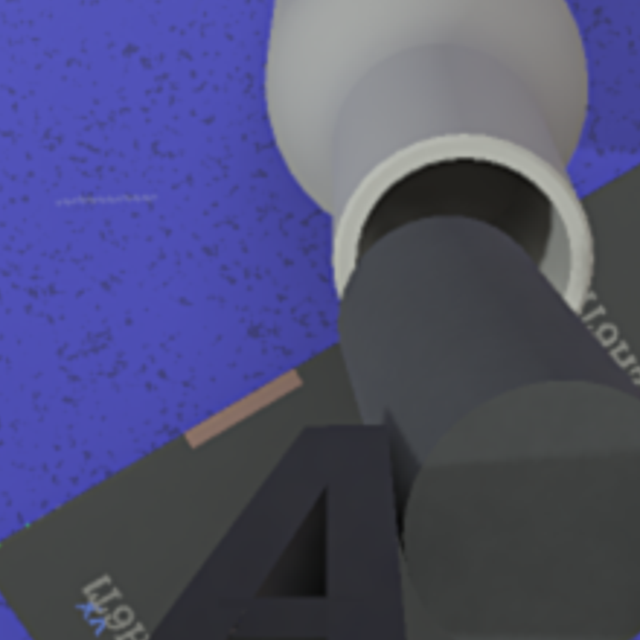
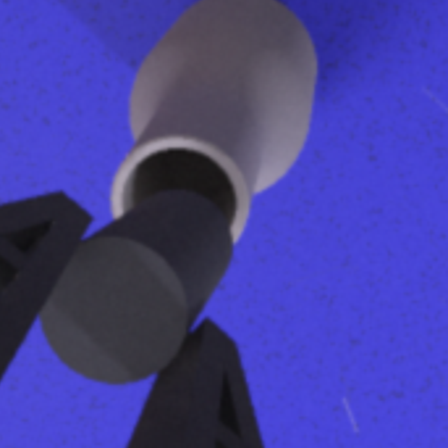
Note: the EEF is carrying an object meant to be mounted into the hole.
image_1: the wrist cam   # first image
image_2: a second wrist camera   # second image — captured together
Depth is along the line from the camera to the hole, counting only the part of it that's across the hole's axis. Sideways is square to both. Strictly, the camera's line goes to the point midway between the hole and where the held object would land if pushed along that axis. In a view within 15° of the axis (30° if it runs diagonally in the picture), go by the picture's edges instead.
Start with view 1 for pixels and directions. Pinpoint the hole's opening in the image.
[463, 262]

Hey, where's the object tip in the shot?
[442, 317]

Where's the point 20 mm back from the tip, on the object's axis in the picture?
[506, 435]

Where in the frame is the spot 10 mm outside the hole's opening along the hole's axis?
[472, 307]

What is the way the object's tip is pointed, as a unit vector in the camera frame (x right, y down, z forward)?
[-0.13, -0.17, 0.98]

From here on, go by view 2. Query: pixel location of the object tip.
[179, 243]

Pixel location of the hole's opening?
[179, 203]

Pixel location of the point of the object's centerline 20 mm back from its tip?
[140, 282]

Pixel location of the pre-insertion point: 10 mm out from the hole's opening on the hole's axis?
[169, 225]

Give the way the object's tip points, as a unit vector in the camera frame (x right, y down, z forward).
[0.07, -0.17, 0.98]

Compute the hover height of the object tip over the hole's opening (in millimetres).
13

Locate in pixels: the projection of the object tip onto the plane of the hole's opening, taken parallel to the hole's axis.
[190, 214]

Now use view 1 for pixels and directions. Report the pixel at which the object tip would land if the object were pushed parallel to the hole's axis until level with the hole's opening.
[432, 259]

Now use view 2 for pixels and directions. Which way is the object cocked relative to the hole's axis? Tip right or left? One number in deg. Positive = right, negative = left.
7

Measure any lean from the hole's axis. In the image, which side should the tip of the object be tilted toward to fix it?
Left

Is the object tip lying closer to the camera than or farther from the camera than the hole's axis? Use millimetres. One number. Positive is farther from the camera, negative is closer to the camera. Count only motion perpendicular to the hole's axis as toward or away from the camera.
1

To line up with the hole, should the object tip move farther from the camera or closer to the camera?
closer

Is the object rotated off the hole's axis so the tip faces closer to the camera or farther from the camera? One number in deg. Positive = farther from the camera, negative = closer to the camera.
3

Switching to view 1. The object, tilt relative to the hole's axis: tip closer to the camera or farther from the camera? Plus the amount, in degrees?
2° closer

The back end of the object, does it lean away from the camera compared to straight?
Yes
